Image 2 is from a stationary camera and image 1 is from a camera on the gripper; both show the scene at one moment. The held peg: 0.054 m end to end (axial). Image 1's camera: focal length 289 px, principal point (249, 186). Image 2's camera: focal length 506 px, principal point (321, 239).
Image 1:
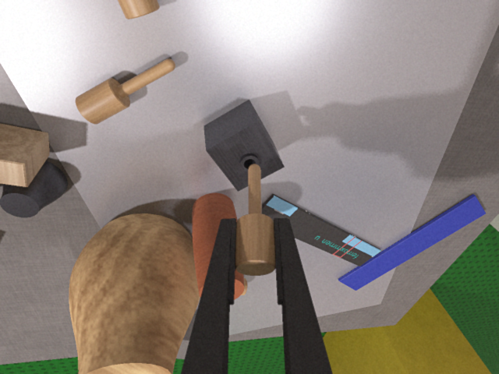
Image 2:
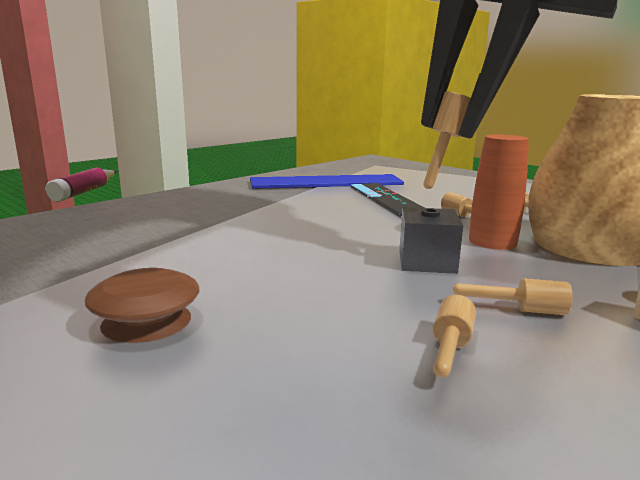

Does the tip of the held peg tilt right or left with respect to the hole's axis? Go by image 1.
right
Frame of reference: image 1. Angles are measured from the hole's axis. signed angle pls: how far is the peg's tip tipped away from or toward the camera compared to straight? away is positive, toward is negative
-12°
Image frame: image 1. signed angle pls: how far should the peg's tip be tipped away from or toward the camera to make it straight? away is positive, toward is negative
+12°
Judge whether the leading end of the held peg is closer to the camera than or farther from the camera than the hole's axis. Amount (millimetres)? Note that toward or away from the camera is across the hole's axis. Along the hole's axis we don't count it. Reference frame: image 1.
closer, 9.1 mm
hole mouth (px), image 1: (249, 164)
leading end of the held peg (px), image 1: (254, 165)
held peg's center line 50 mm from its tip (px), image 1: (255, 259)
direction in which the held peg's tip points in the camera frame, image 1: [0.00, -0.80, 0.59]
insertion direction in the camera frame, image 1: [-0.16, -0.62, 0.77]
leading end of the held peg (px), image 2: (426, 188)
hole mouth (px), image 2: (430, 210)
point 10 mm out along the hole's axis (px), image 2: (432, 194)
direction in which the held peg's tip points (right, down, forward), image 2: [-0.29, 0.94, 0.20]
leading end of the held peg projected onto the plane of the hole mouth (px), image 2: (424, 214)
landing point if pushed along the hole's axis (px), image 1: (249, 150)
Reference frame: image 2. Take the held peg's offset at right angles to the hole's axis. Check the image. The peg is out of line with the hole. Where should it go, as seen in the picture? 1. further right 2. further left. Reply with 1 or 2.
1
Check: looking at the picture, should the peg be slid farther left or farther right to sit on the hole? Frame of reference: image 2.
Farther right
